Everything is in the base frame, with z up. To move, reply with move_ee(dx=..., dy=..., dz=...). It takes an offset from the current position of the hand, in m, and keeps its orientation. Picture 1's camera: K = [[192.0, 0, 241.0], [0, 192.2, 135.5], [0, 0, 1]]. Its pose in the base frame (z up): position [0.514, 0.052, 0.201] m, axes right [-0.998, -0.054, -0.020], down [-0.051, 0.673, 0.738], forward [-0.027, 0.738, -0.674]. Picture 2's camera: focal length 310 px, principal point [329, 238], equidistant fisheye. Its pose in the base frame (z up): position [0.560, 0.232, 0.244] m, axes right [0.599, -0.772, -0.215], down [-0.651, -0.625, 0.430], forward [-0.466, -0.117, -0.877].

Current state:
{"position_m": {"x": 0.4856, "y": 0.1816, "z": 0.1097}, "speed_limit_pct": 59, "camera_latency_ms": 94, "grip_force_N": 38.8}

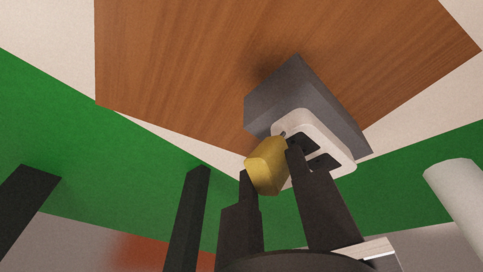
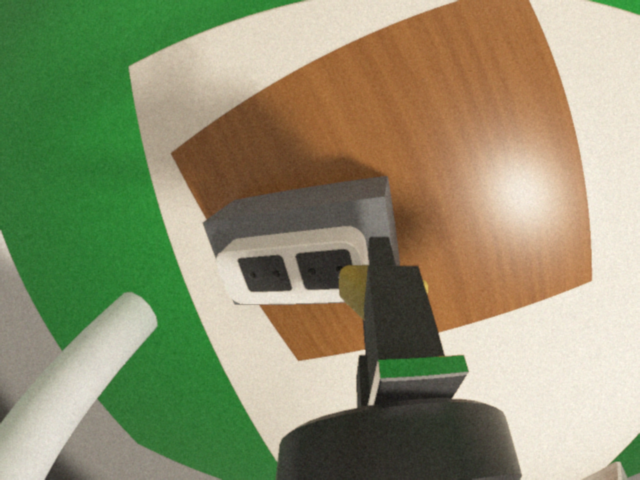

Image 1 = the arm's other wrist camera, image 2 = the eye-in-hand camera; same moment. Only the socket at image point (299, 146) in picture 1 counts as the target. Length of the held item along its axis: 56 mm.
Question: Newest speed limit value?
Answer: 59%
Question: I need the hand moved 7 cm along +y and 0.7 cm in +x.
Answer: move_ee(dx=0.0070, dy=0.0700, dz=0.0000)
